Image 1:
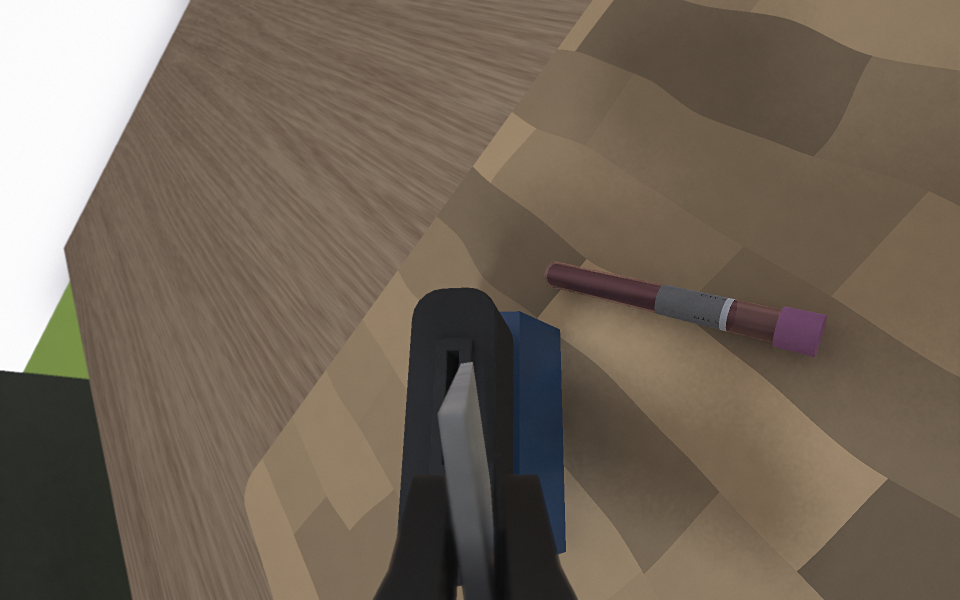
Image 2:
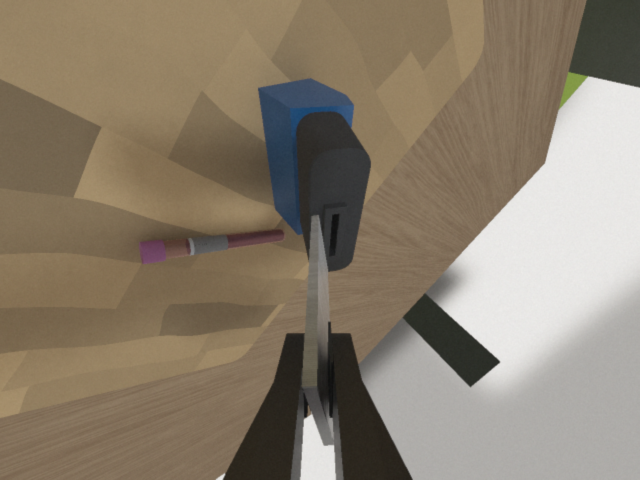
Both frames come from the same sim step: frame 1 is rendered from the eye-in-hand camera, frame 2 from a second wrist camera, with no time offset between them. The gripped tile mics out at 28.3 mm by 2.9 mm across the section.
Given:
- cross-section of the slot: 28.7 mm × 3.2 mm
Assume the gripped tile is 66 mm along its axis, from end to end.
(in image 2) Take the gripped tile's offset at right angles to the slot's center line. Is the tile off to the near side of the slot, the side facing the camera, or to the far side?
near

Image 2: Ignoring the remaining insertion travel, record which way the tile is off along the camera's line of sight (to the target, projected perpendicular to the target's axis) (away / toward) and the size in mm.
Toward, 6.1 mm

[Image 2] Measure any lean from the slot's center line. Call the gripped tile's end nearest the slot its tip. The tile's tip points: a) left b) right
b

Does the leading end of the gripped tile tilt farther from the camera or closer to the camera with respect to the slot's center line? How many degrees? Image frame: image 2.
Farther, 17°

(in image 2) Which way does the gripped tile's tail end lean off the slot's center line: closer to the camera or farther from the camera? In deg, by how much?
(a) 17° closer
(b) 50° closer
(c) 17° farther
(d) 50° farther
a

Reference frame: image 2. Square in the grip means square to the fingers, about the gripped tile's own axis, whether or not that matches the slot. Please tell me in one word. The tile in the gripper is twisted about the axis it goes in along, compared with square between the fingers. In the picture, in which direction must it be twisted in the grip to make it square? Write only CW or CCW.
CW

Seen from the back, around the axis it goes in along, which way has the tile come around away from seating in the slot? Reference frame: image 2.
Counterclockwise

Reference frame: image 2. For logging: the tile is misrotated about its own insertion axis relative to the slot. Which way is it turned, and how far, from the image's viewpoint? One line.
counterclockwise 8 degrees
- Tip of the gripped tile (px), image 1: (475, 421)
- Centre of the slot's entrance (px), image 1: (450, 405)
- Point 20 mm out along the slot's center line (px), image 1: (427, 397)
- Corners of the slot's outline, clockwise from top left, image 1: (447, 350), (458, 350), (454, 464), (442, 463)
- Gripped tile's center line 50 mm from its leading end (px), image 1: (472, 494)
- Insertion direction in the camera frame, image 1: [0.20, 0.30, 0.93]
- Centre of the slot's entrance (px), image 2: (333, 237)
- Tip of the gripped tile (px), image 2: (320, 243)
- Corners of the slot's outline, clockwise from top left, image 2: (332, 214), (339, 214), (335, 256), (328, 257)
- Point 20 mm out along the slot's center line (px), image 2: (345, 272)
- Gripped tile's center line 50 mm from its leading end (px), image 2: (320, 350)
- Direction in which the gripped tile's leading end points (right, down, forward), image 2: [0.00, -0.55, 0.83]
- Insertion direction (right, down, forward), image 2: [-0.20, -0.73, 0.66]
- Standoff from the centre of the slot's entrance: 0.0067 m
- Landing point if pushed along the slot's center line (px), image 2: (317, 233)
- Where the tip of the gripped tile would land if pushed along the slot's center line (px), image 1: (480, 423)
